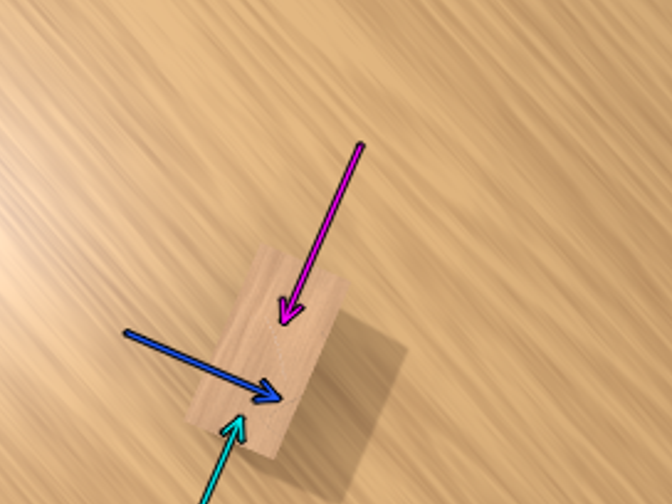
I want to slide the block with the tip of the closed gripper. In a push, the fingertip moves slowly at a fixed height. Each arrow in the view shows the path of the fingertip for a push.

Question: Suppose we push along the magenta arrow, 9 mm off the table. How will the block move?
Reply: It slides along with almost no turn.
